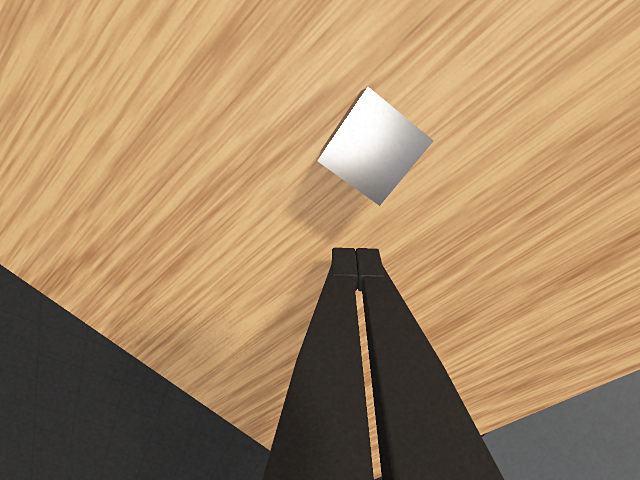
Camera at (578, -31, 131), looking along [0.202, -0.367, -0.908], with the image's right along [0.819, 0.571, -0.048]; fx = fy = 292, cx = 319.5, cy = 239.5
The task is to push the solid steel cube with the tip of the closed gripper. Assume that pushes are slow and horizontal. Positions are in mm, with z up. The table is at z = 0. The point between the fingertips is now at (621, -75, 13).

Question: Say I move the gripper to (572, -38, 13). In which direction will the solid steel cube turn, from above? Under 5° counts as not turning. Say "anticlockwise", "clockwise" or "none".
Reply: clockwise

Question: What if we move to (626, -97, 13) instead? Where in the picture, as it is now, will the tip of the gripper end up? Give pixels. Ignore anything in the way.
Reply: (335, 292)

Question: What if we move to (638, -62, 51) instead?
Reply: (427, 307)

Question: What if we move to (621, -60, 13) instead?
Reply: (376, 230)
